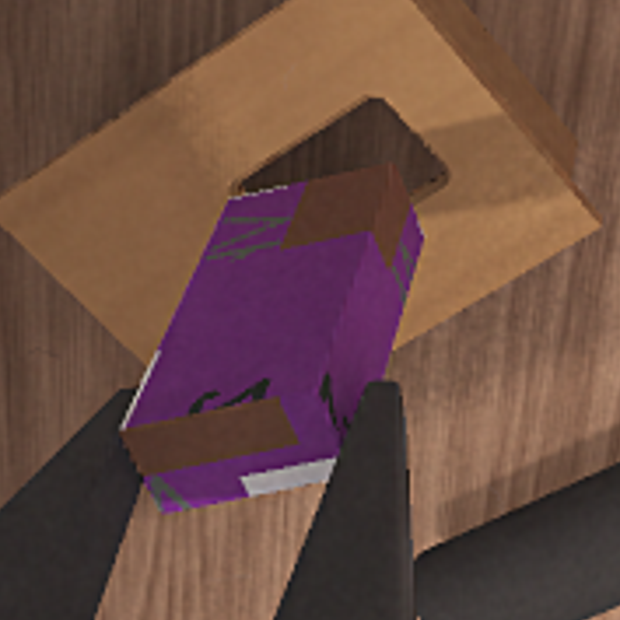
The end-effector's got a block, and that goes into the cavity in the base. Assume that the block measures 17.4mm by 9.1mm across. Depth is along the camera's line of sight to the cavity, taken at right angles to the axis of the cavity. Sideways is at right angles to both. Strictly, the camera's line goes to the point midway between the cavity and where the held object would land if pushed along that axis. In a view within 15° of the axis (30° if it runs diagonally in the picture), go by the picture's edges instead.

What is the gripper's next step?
Turn the block 20° counterclockwise, as seen from its tail end. Then slide it straight in.
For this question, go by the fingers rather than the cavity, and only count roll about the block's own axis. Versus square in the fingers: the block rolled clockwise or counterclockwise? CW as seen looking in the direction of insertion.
Counterclockwise
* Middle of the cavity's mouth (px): (339, 183)
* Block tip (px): (327, 218)
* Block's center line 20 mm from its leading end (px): (284, 330)
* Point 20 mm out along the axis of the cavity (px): (298, 289)
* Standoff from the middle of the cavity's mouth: 6.8 mm
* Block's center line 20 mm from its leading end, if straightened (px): (284, 330)
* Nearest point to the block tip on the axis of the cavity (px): (326, 217)
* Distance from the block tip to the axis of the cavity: 0.1 mm
